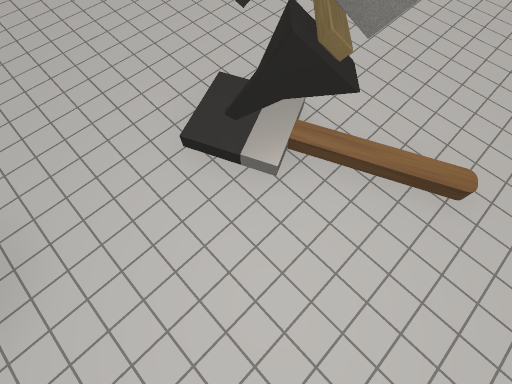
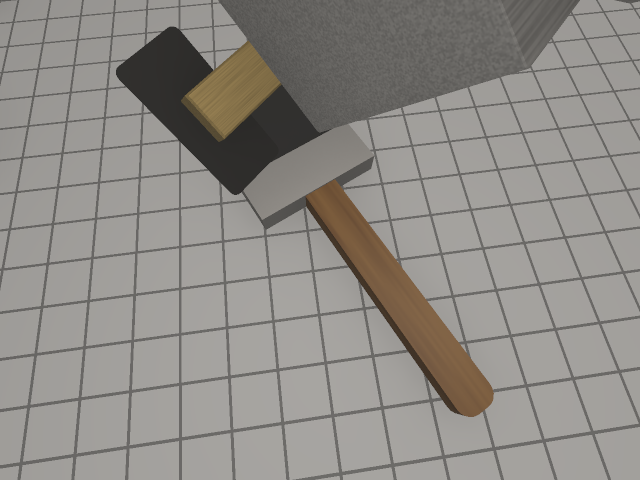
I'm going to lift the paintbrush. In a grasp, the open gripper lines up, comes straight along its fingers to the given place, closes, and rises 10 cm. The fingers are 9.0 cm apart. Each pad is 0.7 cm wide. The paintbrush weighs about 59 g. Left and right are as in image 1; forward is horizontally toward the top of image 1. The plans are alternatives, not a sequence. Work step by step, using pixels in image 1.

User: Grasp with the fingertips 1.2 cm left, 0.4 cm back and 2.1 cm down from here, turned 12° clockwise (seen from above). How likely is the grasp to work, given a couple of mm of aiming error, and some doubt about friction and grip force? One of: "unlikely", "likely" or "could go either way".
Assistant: Open fingertips: (195, 143) and (236, 41)
Their height above the table: 4.0 cm
Way in: clear.
Between the pads: nothing. They close 3.3 cm short of it.
Answer: unlikely

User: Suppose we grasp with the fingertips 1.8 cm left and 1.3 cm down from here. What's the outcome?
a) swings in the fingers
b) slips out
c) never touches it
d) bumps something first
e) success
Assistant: Open fingertips: (198, 129) and (213, 23)
Their height above the table: 4.8 cm
Way in: clear.
Between the pads: nothing. They close 5.1 cm to the side of it.
Answer: c

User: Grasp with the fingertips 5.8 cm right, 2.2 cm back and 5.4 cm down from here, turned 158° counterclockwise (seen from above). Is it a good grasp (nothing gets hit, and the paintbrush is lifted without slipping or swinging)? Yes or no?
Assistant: Open fingertips: (299, 195) and (338, 98)
Their height above the table: 0.7 cm
Way in: clear.
The fingers overlap it by 1.0 cm from their tips.
Width at the pads: 1.8 cm
Once gripped, the pads press on it head-on.
Weight: about 59 g
Center of mass: (289, 132)
The pads can hold that.
Answer: Yes
